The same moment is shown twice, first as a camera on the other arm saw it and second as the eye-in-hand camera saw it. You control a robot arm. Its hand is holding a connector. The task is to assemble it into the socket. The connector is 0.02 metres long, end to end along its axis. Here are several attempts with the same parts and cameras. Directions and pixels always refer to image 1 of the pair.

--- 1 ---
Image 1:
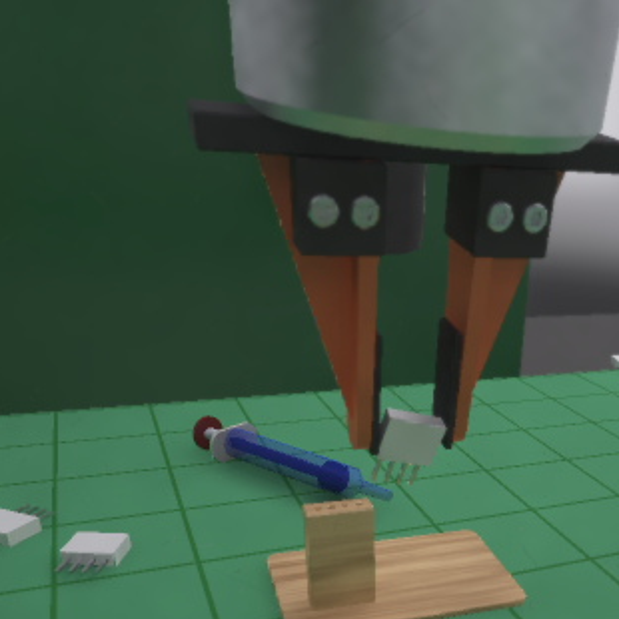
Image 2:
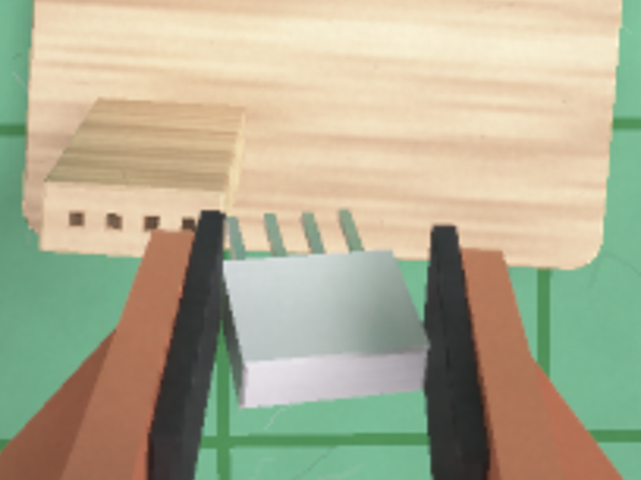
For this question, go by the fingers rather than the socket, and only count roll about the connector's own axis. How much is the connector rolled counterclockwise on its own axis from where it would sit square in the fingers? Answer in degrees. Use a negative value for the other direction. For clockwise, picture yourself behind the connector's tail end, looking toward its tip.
-2

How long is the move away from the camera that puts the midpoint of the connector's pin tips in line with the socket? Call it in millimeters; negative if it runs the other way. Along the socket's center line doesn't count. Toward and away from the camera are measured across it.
-6.4

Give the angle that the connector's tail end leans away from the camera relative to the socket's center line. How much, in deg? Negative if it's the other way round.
-13
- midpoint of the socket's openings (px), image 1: (338, 506)

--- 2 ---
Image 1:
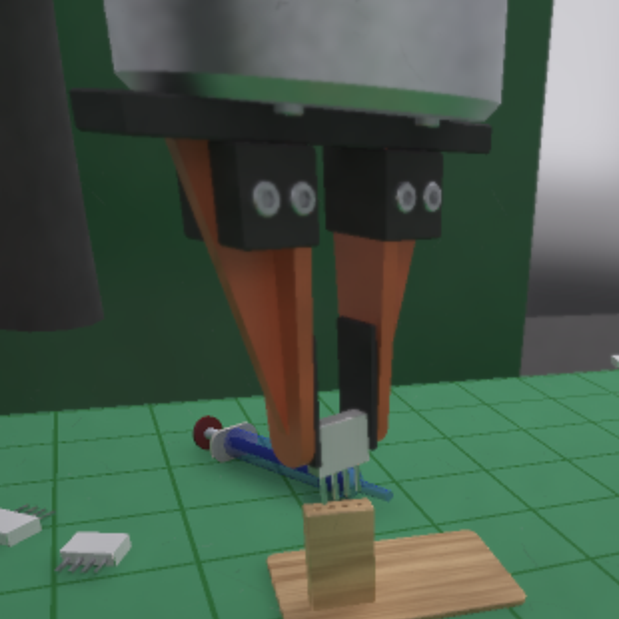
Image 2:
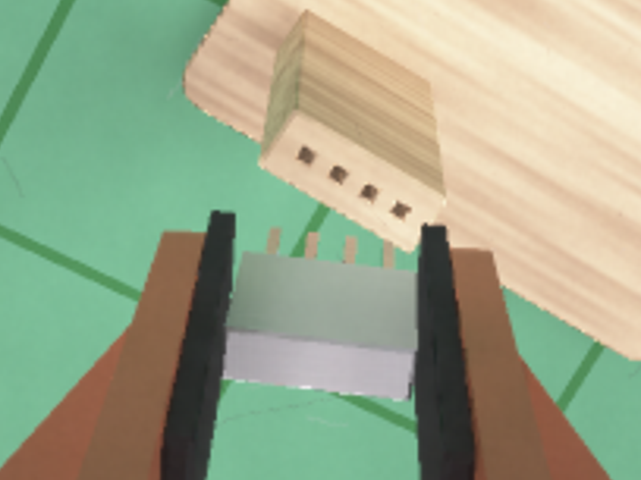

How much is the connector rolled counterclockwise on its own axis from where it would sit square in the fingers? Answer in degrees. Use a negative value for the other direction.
-2

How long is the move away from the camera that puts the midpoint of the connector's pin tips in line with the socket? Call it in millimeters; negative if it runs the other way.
3.8

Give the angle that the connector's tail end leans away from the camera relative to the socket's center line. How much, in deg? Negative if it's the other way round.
-1
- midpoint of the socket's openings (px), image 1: (338, 506)

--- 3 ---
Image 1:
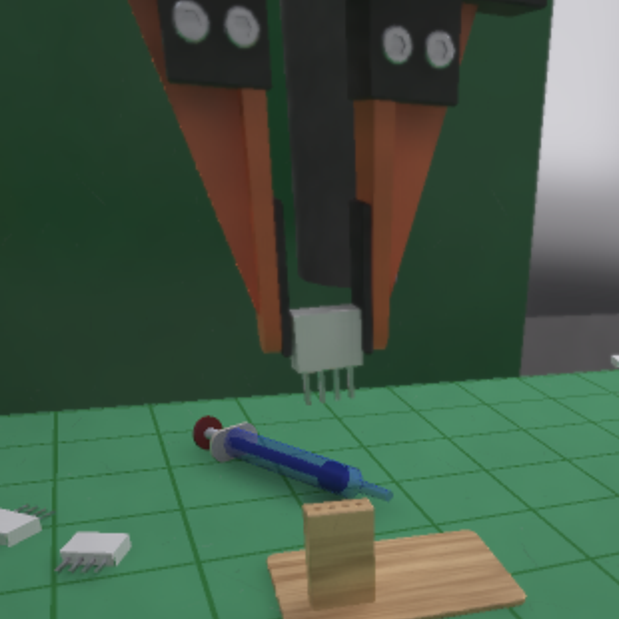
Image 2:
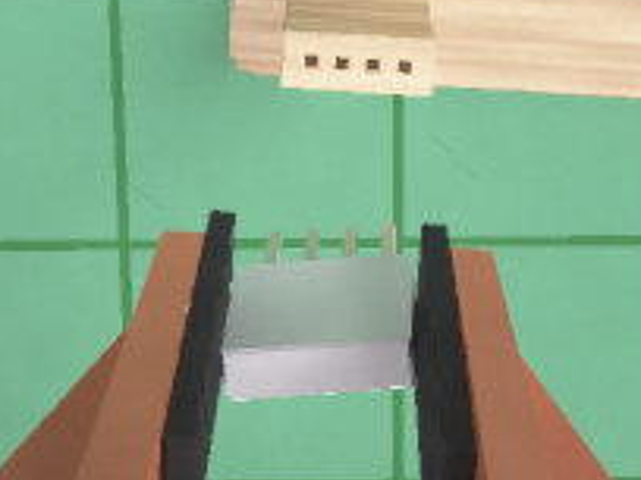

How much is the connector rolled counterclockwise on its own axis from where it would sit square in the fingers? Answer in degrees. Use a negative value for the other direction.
10

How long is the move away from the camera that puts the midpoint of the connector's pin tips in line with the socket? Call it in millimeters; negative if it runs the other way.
5.2

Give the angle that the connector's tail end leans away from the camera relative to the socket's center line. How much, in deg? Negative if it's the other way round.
-3
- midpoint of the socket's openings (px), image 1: (338, 506)

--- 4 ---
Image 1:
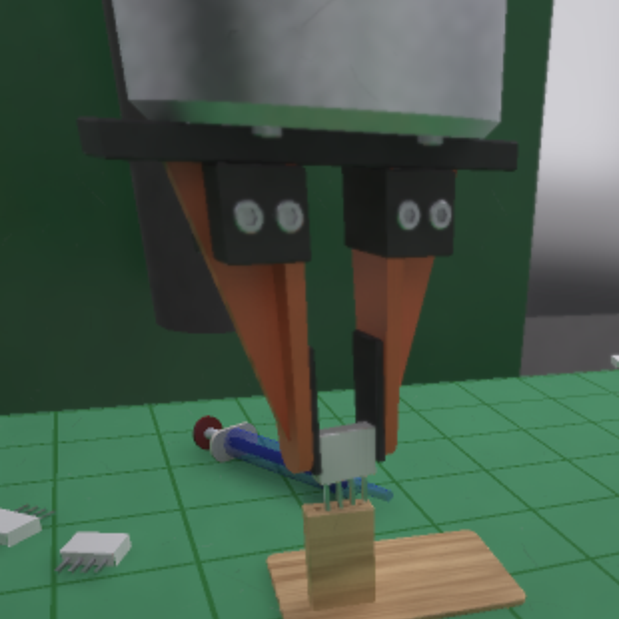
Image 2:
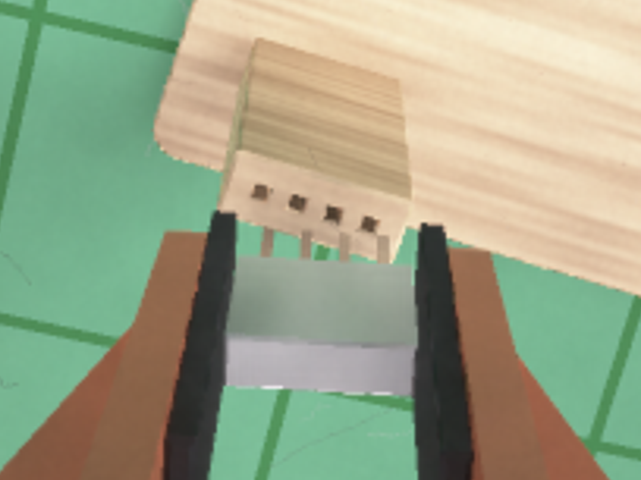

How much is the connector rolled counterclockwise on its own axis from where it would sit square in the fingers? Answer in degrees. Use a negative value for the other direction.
0

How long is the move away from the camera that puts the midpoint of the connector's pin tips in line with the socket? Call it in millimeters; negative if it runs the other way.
1.5

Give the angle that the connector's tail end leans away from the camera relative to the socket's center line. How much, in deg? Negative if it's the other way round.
0
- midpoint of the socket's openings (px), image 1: (338, 506)
